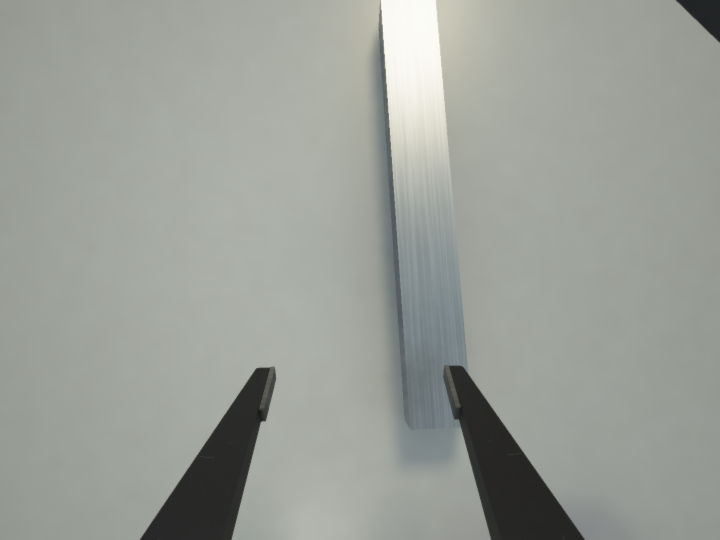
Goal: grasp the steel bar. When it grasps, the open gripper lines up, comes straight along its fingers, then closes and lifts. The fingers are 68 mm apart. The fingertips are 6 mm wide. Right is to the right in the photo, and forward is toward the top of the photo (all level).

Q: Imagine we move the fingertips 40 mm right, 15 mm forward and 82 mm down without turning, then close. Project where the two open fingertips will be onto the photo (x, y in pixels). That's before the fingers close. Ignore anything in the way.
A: (369, 336) and (484, 335)

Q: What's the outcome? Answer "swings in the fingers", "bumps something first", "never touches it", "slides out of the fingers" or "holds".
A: swings in the fingers

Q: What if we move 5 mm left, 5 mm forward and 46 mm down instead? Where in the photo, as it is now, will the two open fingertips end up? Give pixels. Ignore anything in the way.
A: (283, 356) and (417, 355)

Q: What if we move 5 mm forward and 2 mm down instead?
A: (276, 359) and (442, 357)

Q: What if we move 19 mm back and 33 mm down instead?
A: (287, 408) and (431, 406)

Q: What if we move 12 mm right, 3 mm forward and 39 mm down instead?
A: (314, 359) and (452, 358)

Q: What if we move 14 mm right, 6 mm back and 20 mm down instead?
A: (315, 383) and (467, 381)

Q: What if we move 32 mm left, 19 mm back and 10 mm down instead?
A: (203, 416) and (364, 414)

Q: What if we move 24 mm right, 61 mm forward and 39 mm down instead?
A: (339, 244) and (471, 242)

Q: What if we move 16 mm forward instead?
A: (276, 331) and (442, 330)
